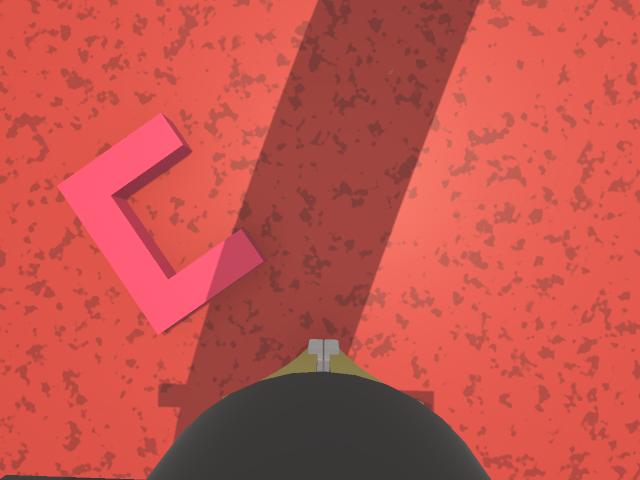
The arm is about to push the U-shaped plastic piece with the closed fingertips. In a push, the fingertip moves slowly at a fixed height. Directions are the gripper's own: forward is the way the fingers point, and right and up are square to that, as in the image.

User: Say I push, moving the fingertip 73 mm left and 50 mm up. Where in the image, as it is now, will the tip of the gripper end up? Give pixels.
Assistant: [178, 250]

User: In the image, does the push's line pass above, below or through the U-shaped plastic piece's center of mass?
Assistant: Through it

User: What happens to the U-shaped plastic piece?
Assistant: It slides along with almost no turn.

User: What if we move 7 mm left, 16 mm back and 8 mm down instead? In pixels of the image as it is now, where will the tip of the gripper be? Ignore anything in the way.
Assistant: [306, 388]

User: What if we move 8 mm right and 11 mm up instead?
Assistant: [340, 334]
